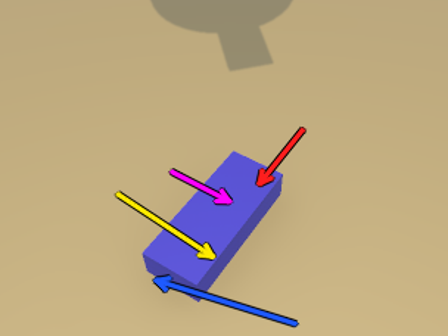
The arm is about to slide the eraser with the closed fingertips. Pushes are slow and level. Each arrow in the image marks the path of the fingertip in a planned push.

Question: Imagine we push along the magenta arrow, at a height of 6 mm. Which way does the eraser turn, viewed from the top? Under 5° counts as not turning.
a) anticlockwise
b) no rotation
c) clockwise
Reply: c
